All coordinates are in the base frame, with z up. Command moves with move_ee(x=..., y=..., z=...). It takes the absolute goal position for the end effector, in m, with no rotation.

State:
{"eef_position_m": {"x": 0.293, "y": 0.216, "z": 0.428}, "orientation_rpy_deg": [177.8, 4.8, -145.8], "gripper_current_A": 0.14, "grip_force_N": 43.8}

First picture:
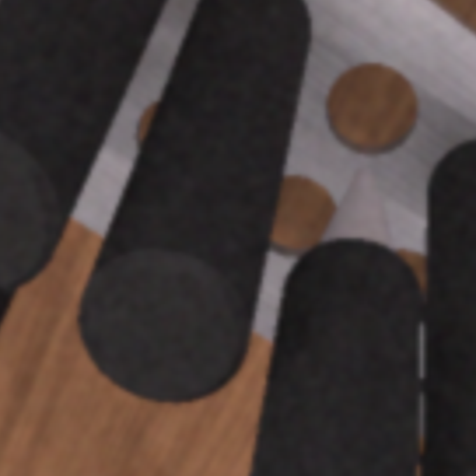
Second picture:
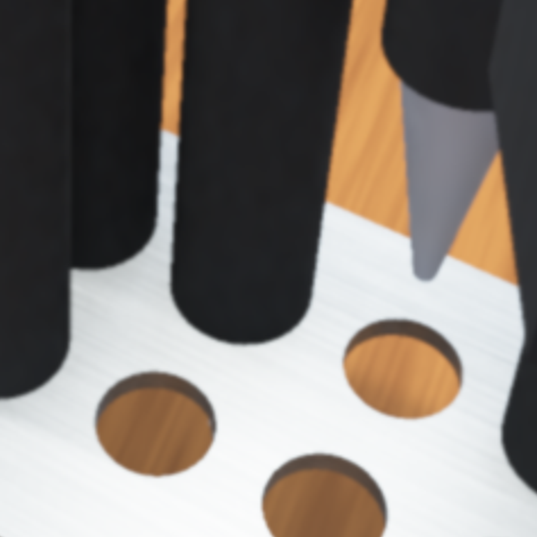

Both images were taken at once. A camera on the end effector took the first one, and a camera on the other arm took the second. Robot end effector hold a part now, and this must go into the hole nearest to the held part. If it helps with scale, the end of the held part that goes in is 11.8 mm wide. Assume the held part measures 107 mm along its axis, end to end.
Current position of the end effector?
{"x": 0.293, "y": 0.216, "z": 0.428}

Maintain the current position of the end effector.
move_ee(x=0.293, y=0.216, z=0.428)
